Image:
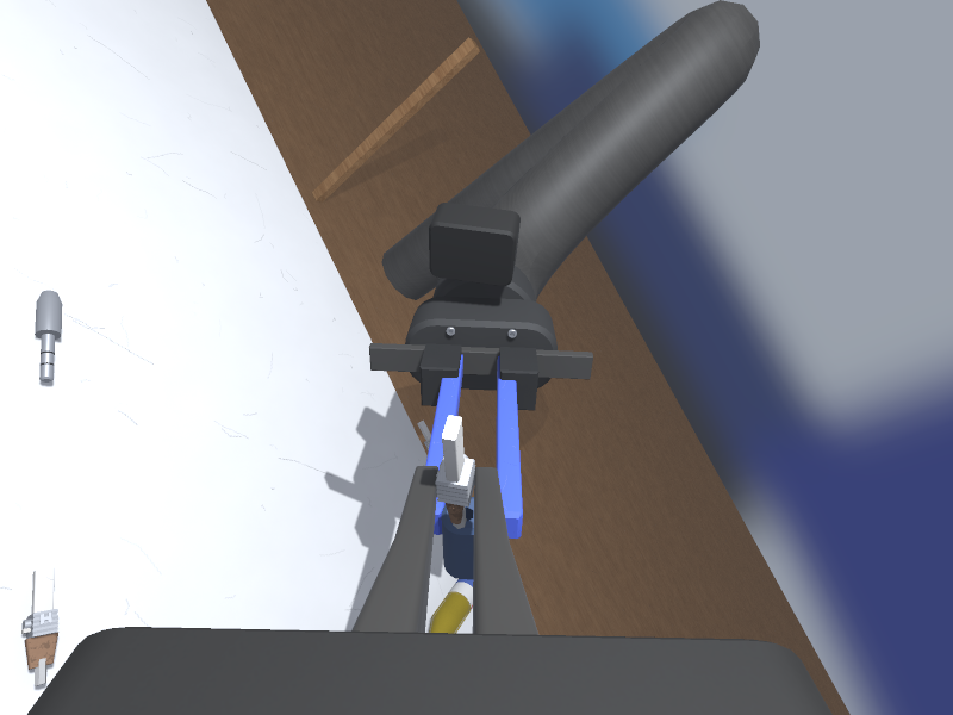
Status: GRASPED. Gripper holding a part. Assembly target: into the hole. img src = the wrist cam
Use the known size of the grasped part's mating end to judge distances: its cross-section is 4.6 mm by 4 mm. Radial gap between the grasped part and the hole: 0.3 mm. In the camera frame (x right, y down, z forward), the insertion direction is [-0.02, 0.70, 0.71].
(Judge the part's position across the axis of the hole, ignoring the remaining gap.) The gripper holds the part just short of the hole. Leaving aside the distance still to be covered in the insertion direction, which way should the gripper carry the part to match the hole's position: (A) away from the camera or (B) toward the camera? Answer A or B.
A
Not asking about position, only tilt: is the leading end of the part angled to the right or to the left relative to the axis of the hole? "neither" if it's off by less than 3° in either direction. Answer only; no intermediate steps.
neither
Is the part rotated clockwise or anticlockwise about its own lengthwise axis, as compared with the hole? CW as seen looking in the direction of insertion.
clockwise
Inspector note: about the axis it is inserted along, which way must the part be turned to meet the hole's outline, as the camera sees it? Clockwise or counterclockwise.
counterclockwise
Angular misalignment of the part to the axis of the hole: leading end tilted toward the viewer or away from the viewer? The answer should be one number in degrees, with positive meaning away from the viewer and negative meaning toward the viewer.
0
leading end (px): [459, 523]
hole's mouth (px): [466, 513]
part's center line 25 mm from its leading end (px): [456, 482]
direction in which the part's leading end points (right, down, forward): [0.02, 0.70, 0.71]
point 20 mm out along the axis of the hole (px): [467, 482]
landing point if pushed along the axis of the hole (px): [459, 526]
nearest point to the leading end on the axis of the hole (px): [466, 510]
